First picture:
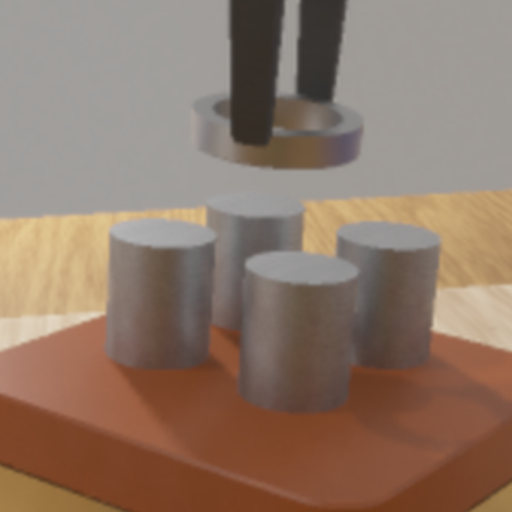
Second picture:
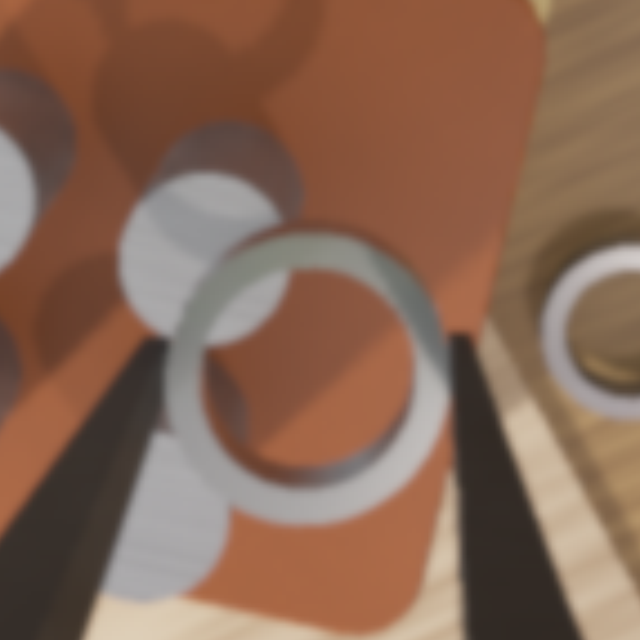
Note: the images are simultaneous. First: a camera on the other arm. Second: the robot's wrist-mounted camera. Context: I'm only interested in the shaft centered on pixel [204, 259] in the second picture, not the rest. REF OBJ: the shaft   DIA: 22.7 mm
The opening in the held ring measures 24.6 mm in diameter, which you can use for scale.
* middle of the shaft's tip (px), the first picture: (302, 267)
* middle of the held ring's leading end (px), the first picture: (275, 145)
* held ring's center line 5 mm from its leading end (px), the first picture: (277, 119)
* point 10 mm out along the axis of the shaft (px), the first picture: (305, 219)
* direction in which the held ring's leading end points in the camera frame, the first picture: [-0.08, 0.93, 0.37]
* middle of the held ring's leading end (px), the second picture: (309, 357)
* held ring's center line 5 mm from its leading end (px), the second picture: (308, 374)
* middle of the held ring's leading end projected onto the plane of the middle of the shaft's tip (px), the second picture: (323, 272)
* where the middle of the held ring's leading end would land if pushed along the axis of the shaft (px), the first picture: (265, 285)
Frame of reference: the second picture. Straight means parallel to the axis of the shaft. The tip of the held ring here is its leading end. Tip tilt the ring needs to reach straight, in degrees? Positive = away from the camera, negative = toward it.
-3°
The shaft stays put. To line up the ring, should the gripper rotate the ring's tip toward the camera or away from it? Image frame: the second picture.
Rotate the tip 3° toward the camera.
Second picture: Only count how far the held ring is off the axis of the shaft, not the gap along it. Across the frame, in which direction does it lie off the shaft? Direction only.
right
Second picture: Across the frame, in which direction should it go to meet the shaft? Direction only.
left
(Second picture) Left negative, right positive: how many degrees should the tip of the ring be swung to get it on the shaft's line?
2°
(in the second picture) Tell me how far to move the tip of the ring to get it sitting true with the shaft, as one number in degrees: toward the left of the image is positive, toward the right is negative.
-2°
